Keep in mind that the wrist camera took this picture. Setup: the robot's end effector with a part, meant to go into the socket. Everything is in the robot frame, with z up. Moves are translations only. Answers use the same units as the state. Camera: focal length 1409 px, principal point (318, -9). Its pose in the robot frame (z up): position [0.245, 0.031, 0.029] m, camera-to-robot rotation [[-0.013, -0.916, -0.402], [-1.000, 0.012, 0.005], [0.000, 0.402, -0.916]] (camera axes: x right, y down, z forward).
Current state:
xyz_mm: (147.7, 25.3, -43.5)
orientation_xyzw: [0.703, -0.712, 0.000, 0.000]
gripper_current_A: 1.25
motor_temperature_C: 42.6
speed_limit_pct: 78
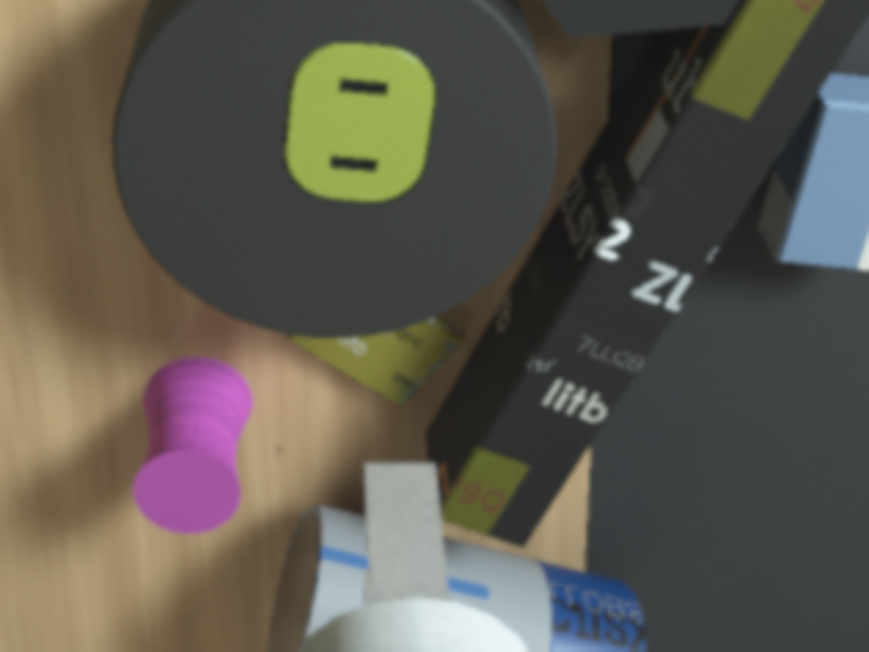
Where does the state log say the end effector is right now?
(147.7, 25.3, -43.5)
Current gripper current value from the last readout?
1.25 A
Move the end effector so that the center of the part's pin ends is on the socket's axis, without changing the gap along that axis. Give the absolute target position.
(145.0, 26.9, -43.5)
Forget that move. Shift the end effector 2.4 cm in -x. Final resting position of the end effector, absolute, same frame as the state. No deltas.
(123.7, 25.3, -43.5)
